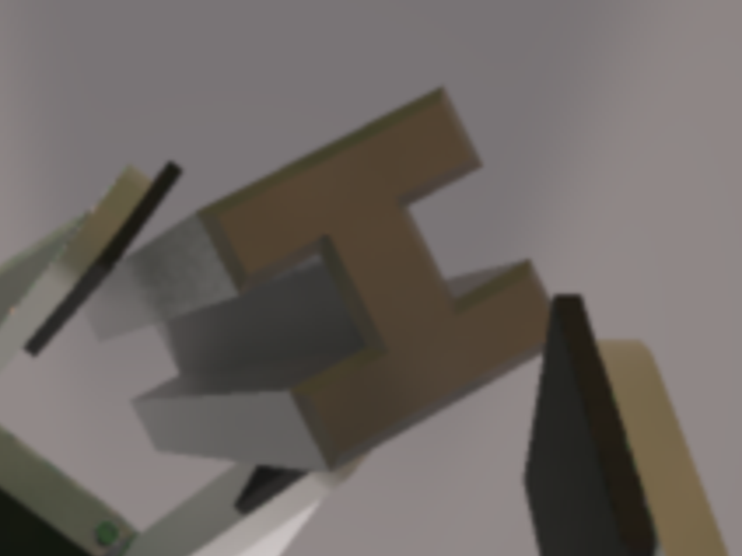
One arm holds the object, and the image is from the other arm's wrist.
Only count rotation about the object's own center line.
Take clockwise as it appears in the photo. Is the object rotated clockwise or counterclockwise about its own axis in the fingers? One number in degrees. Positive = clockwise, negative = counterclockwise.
+25
